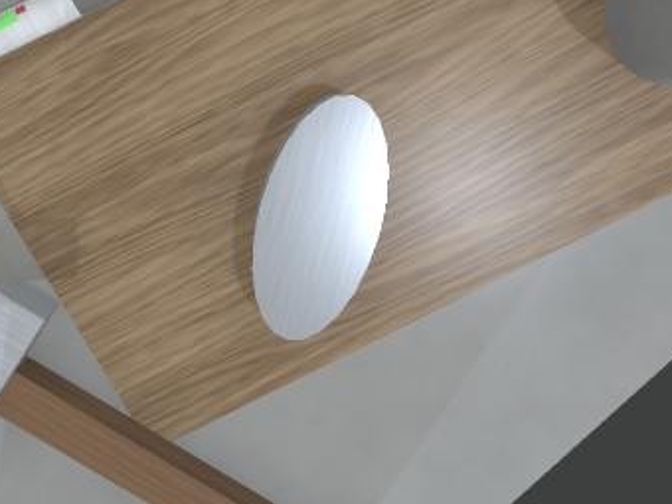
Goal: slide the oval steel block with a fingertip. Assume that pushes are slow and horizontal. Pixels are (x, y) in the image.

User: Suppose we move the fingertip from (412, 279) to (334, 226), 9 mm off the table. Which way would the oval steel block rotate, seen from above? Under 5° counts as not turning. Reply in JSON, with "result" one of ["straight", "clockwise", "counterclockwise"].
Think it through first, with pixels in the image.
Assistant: In the image, it goes mostly left.
The center of mass is at (316, 216).
The push's line passes through the center of mass.
Pushing left, through the center of mass, slides it with almost no turn.
Answer: {"result": "straight"}
